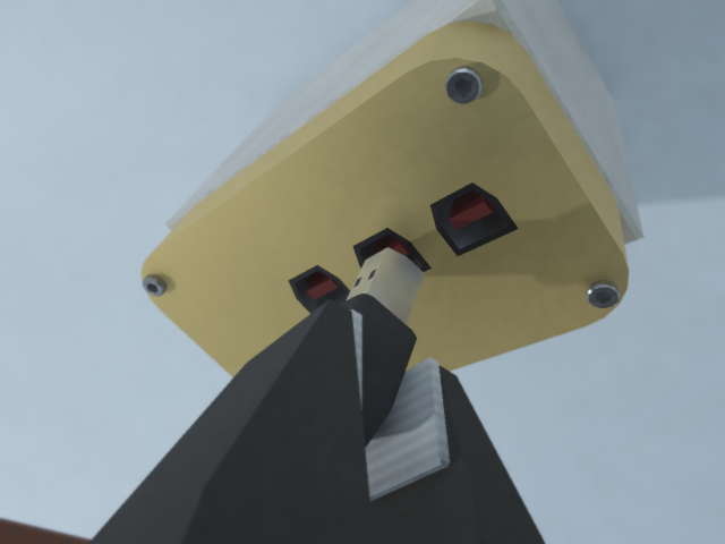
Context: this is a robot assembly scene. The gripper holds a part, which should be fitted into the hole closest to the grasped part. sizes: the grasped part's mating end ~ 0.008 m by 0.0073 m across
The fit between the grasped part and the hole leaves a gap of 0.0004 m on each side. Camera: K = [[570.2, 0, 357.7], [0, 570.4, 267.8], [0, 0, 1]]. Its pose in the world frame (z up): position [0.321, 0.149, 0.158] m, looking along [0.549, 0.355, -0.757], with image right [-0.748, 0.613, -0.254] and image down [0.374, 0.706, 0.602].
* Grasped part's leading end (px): (393, 267)
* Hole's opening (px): (388, 259)
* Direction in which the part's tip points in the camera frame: [0.34, -0.70, 0.62]
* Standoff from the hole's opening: 4 mm
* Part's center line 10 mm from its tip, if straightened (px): (378, 308)
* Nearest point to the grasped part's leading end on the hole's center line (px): (383, 272)
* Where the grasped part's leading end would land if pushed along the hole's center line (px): (397, 253)
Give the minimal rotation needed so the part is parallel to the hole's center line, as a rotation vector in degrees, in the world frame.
[4, -10, 0]
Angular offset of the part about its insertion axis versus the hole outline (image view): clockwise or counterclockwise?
counterclockwise
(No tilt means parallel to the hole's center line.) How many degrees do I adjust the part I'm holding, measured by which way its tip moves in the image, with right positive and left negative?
-3°
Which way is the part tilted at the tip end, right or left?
Right
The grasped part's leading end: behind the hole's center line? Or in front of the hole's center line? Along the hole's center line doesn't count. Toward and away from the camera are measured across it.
In front
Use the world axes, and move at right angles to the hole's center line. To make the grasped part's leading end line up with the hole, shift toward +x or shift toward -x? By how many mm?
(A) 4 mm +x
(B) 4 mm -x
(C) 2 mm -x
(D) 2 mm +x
D
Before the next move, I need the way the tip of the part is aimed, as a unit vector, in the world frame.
[-0.18, -0.07, -0.98]
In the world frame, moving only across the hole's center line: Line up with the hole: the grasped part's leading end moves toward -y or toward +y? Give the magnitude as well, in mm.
0 mm
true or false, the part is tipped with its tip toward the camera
true
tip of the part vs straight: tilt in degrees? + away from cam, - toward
-11°
